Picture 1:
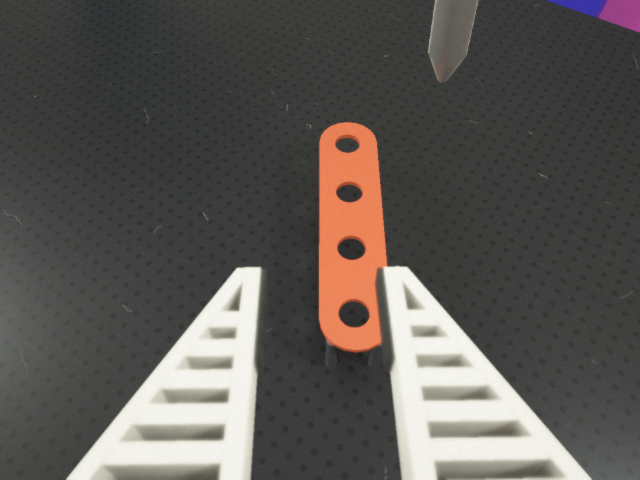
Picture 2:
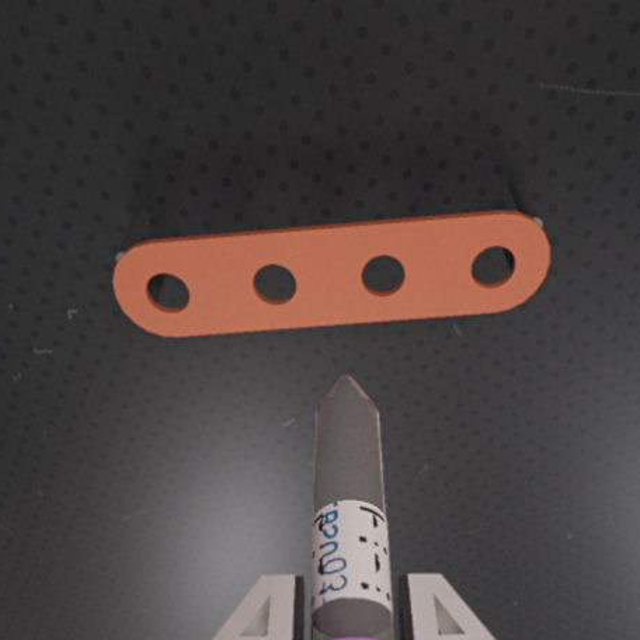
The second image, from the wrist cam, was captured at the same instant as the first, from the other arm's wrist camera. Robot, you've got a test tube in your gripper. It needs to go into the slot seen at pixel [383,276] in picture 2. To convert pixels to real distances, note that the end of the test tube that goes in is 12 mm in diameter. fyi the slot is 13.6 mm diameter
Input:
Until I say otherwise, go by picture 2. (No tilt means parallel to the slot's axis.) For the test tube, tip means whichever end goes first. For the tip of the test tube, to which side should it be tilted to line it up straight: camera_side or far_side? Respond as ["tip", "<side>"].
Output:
["tip", "far_side"]
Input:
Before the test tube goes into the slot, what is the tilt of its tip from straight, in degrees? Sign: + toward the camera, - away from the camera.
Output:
+3°
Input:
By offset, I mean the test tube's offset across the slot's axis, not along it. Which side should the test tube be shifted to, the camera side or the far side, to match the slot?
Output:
The far side, 26.2 mm.
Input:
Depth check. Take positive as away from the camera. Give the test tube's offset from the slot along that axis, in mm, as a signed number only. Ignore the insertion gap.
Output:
-26.2
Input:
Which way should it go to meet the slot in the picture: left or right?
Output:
Right
